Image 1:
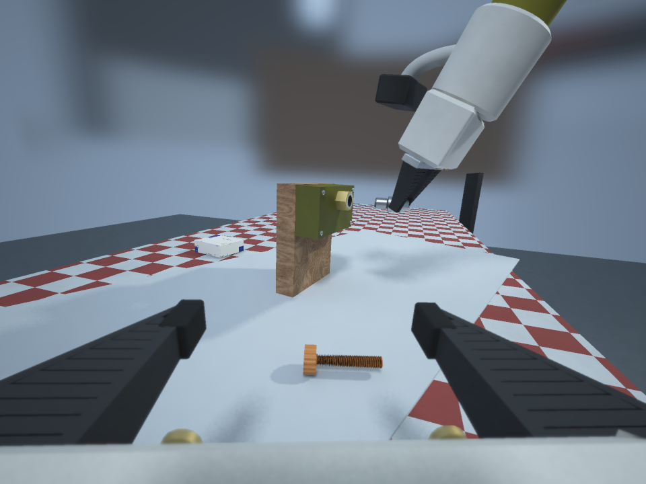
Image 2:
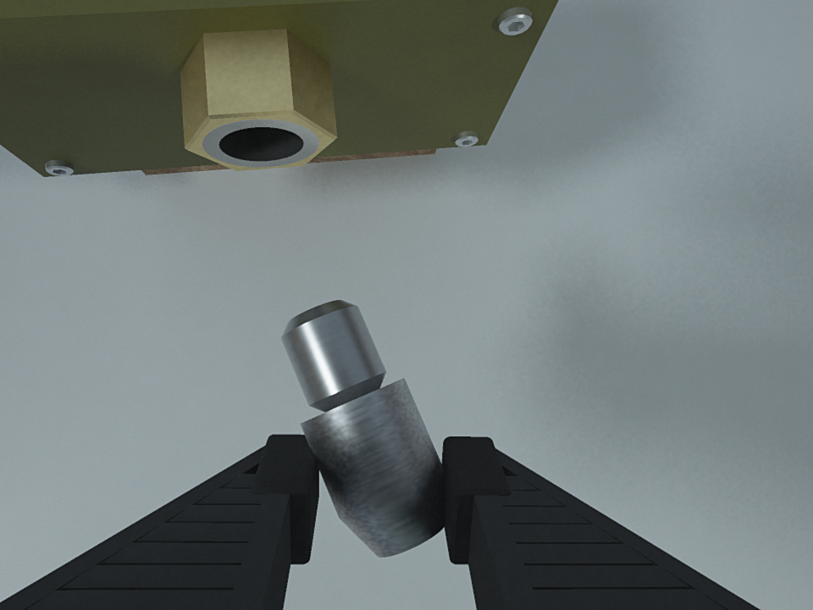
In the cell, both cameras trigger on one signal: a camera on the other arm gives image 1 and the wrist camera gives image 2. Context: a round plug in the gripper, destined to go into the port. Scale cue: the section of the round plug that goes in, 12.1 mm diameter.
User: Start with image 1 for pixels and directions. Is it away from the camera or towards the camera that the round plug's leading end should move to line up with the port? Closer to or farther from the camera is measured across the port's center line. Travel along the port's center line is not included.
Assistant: towards
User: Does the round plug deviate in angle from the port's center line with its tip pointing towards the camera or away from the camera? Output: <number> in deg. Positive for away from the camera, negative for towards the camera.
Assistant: -17
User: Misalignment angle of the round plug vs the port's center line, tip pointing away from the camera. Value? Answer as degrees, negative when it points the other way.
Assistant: -17
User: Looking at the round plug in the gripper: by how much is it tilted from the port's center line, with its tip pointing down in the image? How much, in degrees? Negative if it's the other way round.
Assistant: +1
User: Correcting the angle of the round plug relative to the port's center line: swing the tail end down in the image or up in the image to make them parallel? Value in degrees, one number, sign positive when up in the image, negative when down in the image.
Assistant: -1
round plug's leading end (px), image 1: [374, 202]
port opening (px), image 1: [349, 200]
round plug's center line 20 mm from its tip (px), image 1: [393, 204]
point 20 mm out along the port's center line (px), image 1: [367, 202]
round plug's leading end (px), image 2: [315, 311]
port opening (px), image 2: [262, 145]
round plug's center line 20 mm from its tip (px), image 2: [369, 439]
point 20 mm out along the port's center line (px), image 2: [272, 274]
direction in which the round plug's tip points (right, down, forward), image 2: [-0.40, -0.91, 0.11]
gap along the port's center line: 26.1 mm
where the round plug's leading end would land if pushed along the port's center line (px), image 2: [300, 143]
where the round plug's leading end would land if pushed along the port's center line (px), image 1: [351, 200]
